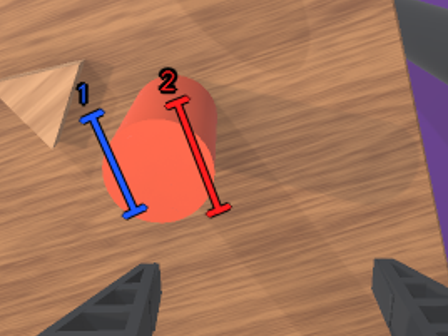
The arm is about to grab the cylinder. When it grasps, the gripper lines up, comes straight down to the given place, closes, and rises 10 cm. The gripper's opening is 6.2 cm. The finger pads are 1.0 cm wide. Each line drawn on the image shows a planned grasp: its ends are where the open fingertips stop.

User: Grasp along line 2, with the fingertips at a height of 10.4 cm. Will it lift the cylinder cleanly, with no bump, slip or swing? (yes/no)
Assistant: no
